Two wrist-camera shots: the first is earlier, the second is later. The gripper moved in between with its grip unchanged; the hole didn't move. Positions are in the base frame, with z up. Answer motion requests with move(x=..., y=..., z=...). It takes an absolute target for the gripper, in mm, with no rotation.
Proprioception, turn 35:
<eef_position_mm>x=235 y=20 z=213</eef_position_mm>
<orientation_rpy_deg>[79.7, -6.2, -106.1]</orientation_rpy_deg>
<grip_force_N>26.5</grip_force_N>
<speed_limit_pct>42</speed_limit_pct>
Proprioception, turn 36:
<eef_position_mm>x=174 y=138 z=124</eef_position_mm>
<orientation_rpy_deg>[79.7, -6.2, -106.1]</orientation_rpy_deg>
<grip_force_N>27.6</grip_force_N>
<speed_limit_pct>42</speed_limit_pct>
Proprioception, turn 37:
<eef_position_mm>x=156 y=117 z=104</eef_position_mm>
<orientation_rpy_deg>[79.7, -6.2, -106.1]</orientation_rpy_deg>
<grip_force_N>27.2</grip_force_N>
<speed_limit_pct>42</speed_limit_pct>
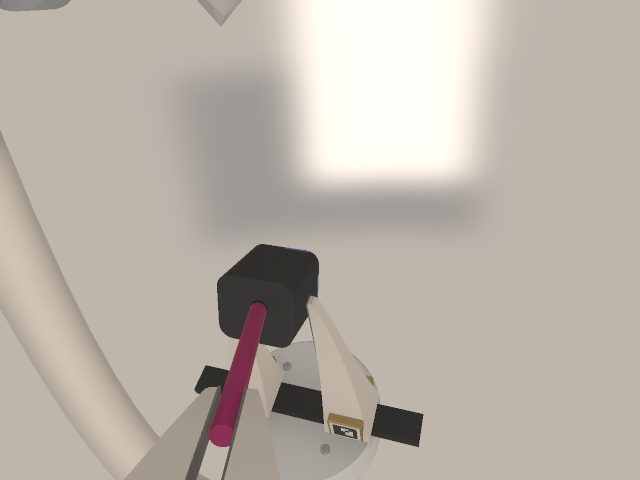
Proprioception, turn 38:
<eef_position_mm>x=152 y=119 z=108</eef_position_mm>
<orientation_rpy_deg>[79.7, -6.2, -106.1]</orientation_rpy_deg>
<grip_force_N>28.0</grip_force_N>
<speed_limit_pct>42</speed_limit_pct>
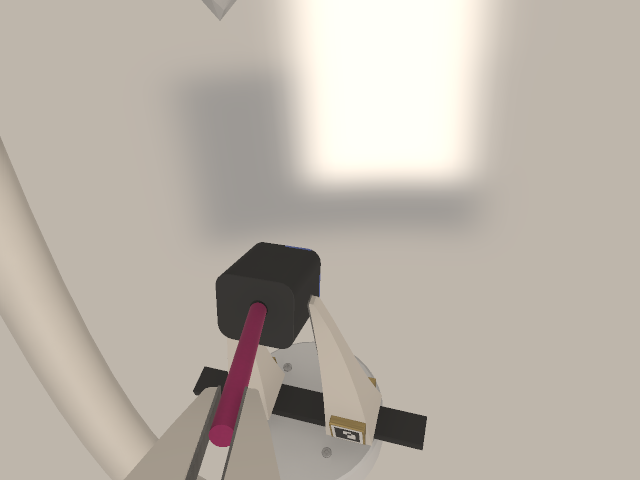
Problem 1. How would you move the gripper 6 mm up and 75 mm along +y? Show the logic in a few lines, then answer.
Now at x=152 y=119 z=108
Move by x=0 y=75 z=6
x: 152 + 0 = 152
y: 119 + 75 = 194
z: 108 + 6 = 114
=> move(x=152, y=194, z=114)

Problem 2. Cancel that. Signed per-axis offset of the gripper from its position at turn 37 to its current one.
x=-4 y=2 z=4
